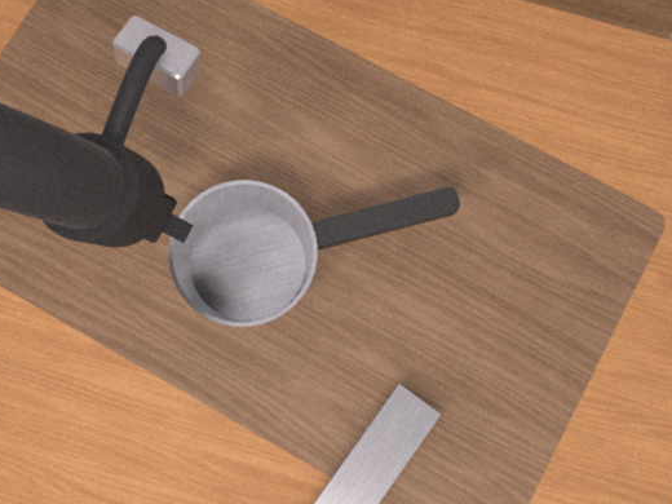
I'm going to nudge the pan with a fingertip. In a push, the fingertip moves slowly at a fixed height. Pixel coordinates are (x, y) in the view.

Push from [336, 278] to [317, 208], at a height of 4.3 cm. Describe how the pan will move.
It slides, and turns counterclockwise by about 25° (seen from above).
